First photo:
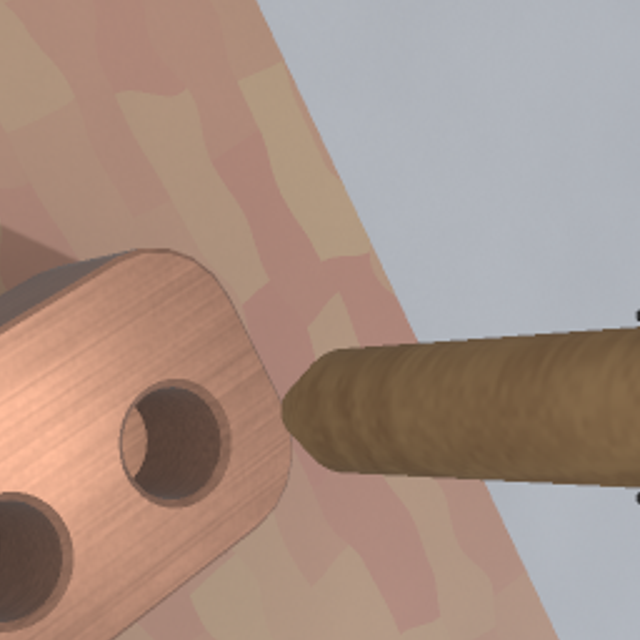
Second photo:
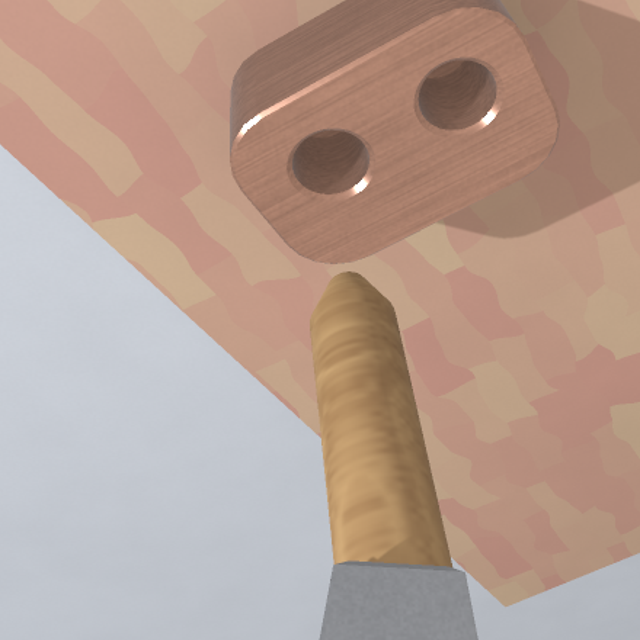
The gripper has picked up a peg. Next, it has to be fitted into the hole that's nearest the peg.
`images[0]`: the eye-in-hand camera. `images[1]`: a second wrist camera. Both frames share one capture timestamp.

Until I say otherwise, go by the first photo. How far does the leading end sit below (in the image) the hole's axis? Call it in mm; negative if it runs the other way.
-3.8
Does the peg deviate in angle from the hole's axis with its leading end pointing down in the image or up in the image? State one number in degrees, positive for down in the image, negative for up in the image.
0
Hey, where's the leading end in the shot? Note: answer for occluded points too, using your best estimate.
(303, 411)
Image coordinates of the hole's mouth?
(176, 443)
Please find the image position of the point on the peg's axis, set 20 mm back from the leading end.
(424, 409)
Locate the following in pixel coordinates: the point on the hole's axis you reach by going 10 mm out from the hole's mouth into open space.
(219, 444)
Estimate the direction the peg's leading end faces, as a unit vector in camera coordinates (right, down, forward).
[-0.57, 0.00, 0.82]
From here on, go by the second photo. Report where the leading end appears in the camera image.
(347, 285)
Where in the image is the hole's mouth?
(331, 166)
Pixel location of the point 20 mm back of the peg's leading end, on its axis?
(363, 388)
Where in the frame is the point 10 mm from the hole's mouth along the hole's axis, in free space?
(337, 199)
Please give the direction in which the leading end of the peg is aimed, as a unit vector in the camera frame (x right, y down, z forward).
[-0.15, -0.59, 0.79]
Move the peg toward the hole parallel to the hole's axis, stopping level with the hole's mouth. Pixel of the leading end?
(330, 183)
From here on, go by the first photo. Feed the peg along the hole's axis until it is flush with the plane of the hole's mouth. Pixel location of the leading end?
(177, 412)
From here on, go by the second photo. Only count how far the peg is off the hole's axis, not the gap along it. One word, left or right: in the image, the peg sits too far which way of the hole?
left
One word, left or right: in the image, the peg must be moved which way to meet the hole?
right
